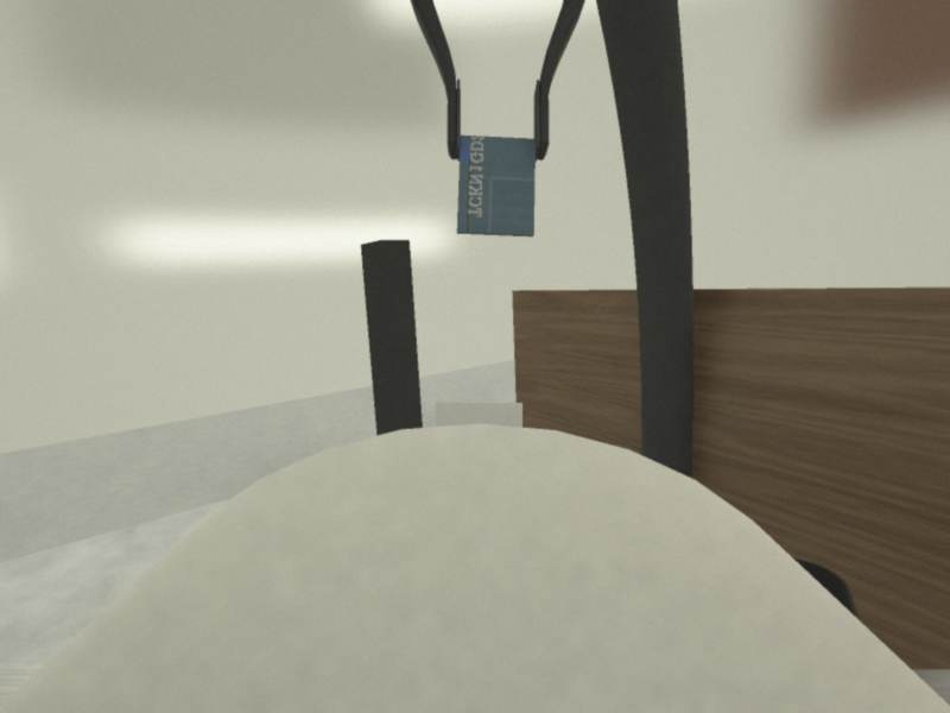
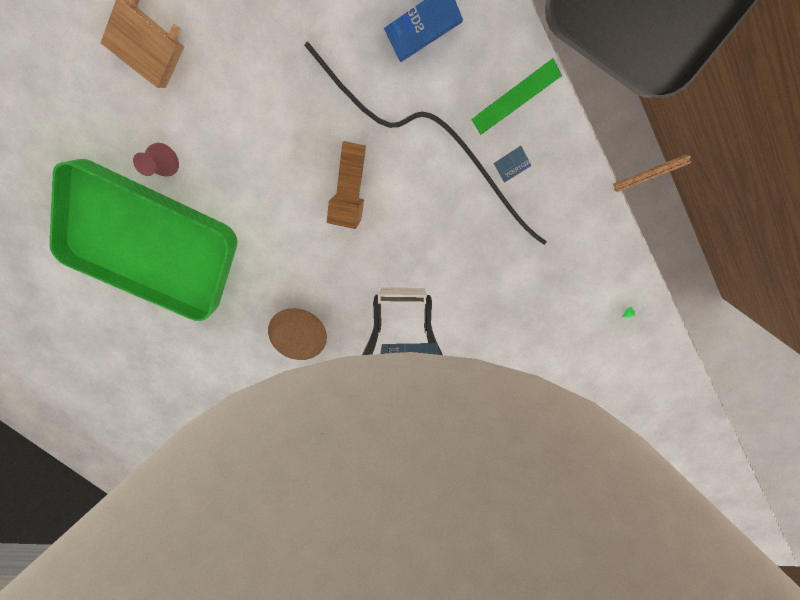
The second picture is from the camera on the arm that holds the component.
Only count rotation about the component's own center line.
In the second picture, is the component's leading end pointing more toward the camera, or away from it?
away

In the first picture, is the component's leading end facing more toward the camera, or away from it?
toward

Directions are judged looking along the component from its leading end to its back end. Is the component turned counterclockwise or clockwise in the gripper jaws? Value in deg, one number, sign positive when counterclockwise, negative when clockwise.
-2
